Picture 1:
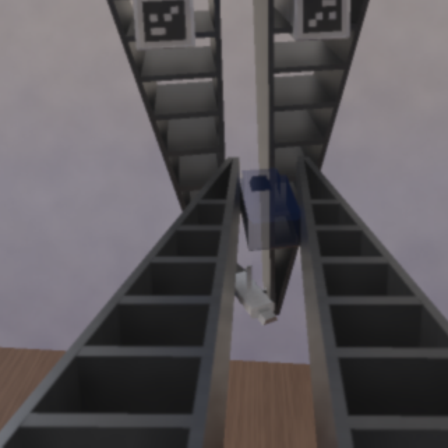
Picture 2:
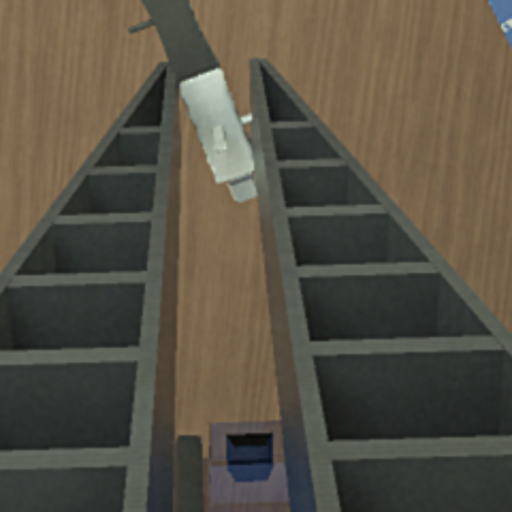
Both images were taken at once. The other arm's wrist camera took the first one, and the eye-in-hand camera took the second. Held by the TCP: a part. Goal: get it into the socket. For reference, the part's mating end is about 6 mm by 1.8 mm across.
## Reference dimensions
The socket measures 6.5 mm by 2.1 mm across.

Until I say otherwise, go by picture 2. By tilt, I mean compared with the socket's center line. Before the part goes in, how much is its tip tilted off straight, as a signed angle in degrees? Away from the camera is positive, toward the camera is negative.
-3°
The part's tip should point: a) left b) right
a
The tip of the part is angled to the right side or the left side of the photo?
It is angled to the right side.
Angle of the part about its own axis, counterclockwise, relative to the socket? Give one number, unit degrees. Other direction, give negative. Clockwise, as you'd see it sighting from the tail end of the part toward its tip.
+1
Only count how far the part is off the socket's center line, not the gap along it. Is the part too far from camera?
Yes
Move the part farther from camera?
No
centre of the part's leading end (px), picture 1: (270,320)
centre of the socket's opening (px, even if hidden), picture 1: (259,178)
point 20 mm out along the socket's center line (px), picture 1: (251,151)
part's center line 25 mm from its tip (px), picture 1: (239,281)
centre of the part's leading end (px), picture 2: (248,196)
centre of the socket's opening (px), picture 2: (249,440)
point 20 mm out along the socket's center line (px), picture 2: (245,316)
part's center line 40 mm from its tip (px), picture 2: (172,15)
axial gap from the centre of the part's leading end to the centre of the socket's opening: 1.4 mm
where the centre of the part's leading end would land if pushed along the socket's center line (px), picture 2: (248,203)
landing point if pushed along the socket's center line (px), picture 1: (271,323)
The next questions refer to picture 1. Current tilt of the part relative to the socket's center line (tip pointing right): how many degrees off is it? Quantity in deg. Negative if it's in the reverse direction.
+19
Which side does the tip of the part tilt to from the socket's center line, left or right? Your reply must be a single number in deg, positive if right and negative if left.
+19
